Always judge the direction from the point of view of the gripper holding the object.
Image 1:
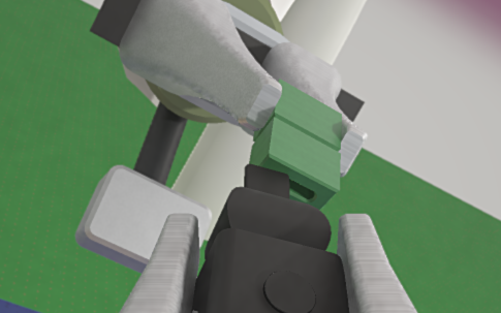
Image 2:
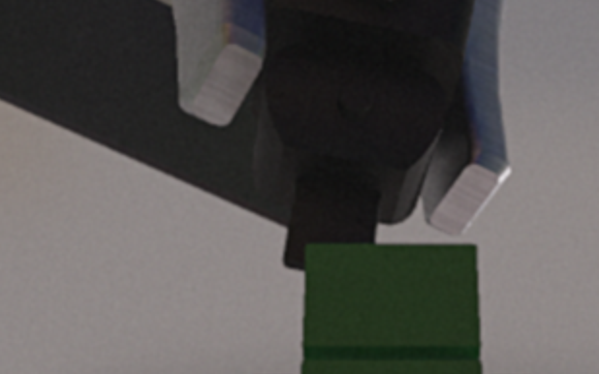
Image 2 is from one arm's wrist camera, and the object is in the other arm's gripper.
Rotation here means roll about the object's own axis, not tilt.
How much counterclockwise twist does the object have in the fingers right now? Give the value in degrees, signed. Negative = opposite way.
-20

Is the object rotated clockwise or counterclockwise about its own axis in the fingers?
Clockwise
